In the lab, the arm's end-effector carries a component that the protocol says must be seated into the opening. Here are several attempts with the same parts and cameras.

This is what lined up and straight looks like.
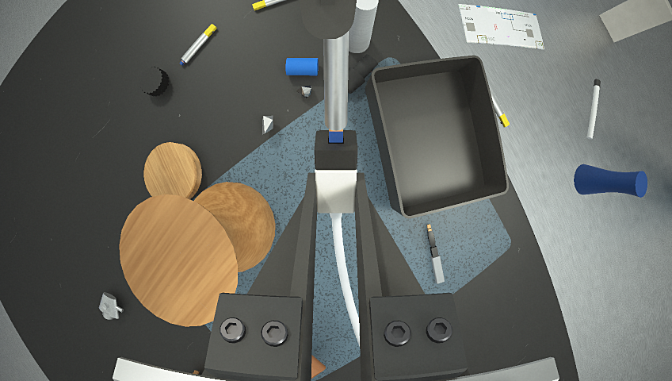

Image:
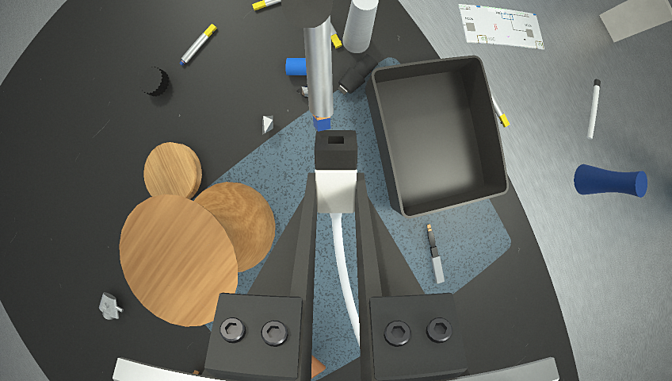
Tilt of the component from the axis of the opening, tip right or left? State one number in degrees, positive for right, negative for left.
2

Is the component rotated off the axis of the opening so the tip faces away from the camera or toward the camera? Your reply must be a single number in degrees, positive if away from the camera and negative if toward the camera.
0

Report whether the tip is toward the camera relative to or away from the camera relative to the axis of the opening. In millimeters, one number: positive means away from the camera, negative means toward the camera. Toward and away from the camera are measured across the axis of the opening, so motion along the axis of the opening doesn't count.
3.2
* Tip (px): (322, 127)

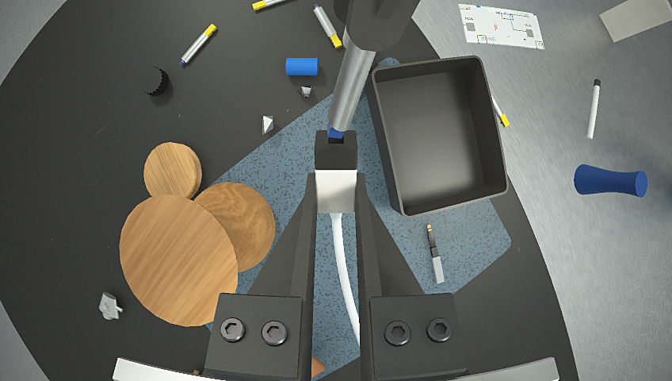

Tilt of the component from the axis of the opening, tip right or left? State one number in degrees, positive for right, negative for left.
-14

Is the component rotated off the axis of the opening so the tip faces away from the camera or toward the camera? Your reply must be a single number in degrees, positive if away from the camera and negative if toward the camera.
13

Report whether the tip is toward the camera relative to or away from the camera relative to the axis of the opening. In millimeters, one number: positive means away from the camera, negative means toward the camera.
-1.0
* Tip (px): (334, 133)

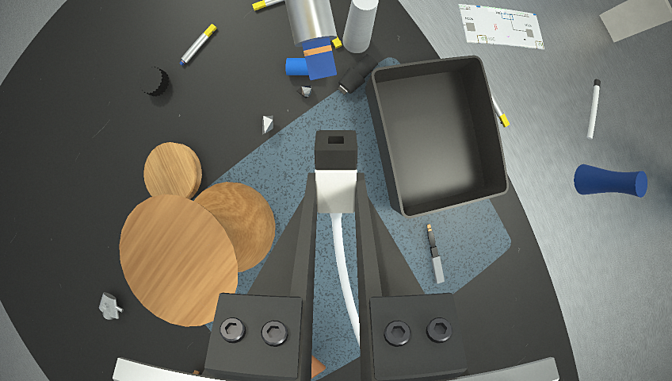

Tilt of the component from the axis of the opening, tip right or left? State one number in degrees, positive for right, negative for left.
11

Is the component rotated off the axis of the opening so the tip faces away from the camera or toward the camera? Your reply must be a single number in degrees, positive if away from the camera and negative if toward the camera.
-16

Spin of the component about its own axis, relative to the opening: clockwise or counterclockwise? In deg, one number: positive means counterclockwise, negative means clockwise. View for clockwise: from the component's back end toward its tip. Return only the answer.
2

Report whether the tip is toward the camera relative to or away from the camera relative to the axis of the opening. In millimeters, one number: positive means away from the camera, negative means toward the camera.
-34.6
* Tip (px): (323, 77)

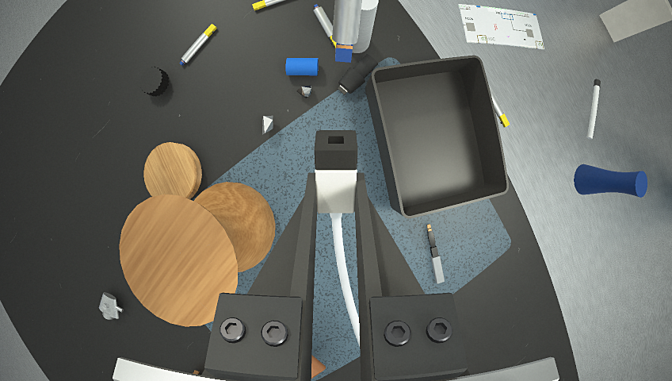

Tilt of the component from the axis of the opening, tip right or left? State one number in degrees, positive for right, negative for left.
-4

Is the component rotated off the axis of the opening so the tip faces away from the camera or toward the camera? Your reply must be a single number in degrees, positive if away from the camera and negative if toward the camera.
4

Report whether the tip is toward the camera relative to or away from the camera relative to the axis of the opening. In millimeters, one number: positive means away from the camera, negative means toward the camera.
-0.5
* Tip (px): (342, 59)

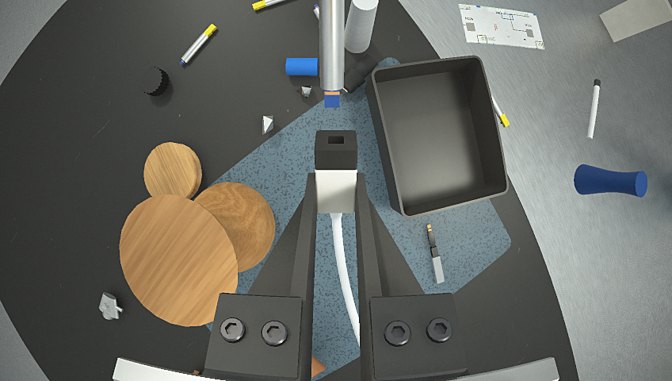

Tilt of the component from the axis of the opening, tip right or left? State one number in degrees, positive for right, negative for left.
0

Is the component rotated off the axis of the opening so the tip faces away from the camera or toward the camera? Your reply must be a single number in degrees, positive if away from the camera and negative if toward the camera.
-6

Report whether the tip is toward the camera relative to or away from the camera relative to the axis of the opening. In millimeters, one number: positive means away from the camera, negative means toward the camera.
-0.3
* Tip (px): (332, 105)

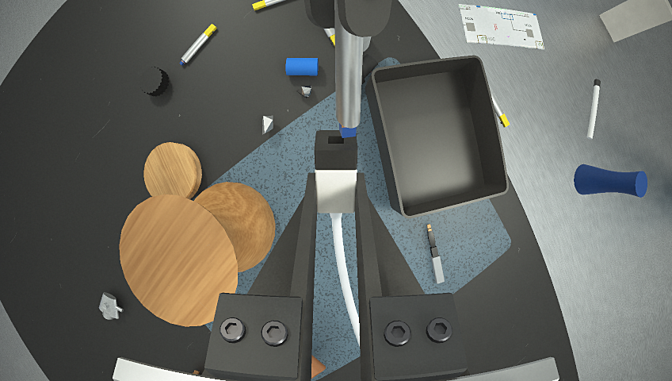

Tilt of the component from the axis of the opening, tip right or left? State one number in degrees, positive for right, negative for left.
0

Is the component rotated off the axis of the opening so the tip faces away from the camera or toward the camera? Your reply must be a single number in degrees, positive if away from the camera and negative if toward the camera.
8

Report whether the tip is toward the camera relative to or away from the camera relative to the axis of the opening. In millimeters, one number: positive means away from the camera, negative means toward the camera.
-0.3
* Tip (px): (347, 133)

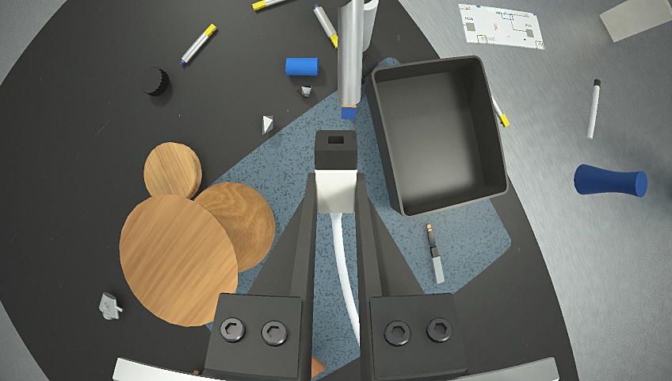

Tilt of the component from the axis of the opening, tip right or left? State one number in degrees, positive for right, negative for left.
0

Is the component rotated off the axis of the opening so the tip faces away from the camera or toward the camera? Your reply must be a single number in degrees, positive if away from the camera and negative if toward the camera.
0

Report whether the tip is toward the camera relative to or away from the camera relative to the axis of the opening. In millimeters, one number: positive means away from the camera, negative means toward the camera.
0.6
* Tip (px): (348, 116)
